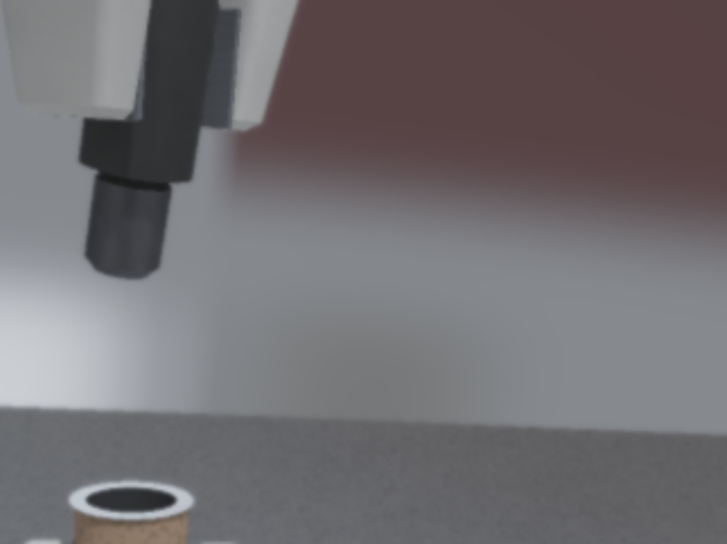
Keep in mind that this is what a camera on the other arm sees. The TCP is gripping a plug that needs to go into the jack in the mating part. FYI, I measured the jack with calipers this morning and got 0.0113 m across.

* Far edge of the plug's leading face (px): [120, 266]
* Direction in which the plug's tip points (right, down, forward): [-0.17, 0.89, 0.42]
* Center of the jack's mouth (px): [131, 499]
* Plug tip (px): [120, 272]

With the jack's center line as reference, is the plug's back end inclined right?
Yes

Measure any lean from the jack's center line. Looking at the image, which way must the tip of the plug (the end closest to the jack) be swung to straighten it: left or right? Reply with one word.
right
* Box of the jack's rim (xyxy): [84, 486, 177, 513]
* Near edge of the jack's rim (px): [131, 513]

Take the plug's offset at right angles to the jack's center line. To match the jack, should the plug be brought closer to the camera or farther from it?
Closer

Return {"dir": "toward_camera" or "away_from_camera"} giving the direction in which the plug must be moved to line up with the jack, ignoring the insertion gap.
{"dir": "toward_camera"}

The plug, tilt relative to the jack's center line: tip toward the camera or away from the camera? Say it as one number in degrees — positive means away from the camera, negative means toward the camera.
6

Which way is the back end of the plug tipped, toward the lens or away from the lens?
Toward the lens
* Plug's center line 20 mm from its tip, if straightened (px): [120, 120]
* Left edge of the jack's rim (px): [84, 499]
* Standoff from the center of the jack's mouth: 23.4 mm
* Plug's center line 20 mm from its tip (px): [142, 123]
